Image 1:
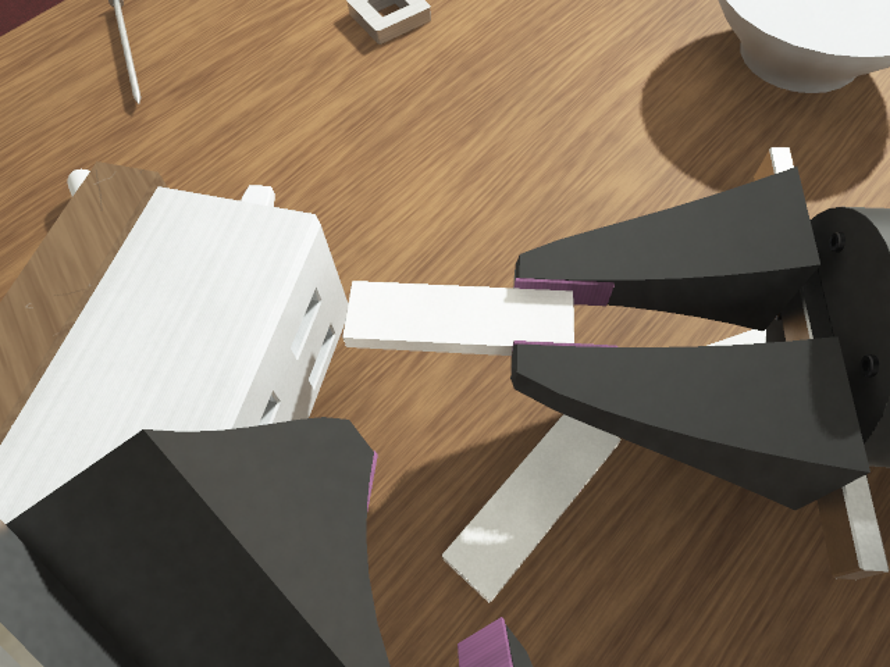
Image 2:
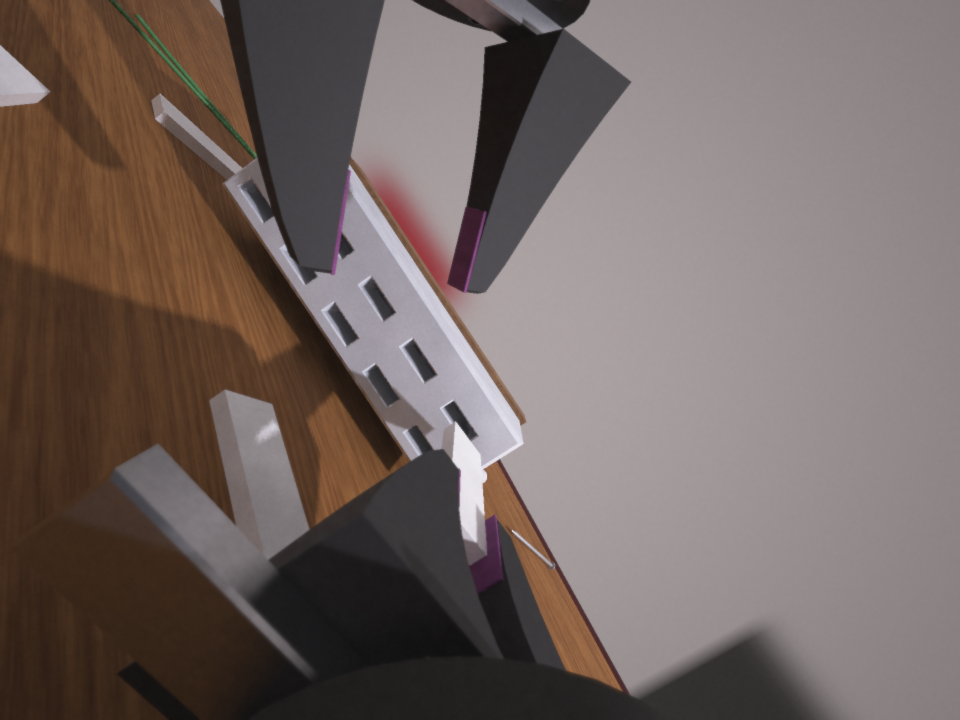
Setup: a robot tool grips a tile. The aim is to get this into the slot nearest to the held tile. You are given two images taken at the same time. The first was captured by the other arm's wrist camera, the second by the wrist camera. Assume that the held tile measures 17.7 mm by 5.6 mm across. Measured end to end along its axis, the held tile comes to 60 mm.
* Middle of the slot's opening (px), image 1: (307, 323)
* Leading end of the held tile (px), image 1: (349, 313)
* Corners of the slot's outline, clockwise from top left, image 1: (315, 289), (320, 301), (297, 357), (292, 347)
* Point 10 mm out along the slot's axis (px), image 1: (341, 330)
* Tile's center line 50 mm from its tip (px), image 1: (532, 322)
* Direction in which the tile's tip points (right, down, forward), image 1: [-1.00, -0.05, 0.07]
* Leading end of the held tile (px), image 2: (462, 441)
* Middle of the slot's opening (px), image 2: (459, 422)
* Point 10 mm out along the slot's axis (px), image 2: (456, 427)
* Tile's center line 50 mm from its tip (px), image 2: (460, 513)
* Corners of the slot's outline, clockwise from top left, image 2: (441, 408), (453, 400), (476, 435), (465, 443)
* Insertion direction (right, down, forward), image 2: [0.06, -0.07, 1.00]
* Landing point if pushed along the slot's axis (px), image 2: (464, 435)
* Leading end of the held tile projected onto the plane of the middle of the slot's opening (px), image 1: (315, 307)
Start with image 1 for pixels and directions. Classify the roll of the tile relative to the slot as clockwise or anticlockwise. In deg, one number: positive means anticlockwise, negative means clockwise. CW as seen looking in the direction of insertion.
0.6
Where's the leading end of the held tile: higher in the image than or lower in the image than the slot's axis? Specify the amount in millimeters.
Higher, 5 mm
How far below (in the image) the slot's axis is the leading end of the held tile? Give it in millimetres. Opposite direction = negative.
-5
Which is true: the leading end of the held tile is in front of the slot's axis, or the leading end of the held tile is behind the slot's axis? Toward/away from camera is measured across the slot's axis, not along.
Behind
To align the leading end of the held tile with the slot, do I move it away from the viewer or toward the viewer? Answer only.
Toward
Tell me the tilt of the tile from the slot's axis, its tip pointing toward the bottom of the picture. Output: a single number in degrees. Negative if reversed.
8.6
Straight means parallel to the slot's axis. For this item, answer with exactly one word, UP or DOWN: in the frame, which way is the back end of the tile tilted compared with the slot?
UP
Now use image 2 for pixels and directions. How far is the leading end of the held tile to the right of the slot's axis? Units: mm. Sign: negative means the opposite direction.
2
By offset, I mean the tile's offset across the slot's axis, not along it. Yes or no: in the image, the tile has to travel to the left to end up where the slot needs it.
Yes
